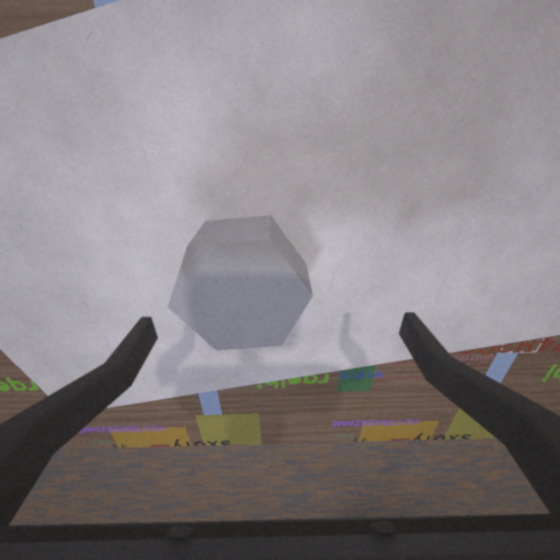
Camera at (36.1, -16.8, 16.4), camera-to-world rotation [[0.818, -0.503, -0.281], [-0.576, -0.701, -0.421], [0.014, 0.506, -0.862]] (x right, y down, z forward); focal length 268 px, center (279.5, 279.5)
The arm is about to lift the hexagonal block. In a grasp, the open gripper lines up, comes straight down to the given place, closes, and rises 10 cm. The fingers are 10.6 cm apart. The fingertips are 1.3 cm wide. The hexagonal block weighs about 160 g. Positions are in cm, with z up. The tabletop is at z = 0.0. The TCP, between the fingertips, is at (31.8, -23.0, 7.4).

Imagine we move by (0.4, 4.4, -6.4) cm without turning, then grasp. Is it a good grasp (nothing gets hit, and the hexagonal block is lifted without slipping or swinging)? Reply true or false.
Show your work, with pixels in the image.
Open fingertips: (143, 200) and (331, 197)
Their height above the table: 1.0 cm
Way in: clear.
Between the pads: nothing. They close 0.6 cm to the side of it.
Answer: false
